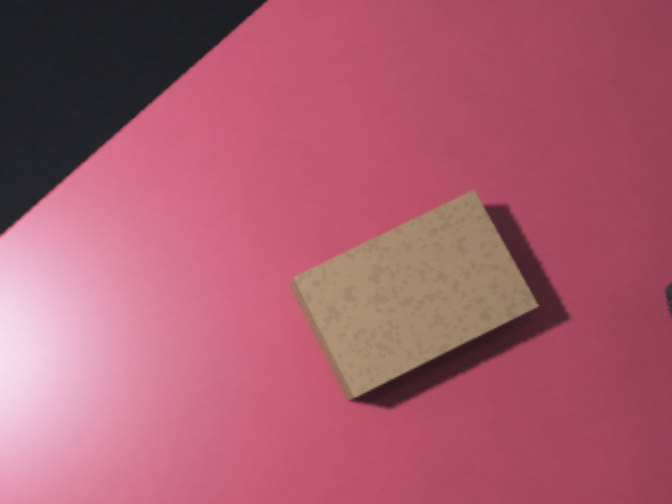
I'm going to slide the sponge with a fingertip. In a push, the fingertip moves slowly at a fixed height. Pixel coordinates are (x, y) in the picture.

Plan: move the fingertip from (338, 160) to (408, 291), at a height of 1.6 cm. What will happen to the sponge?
It slides along with almost no turn.
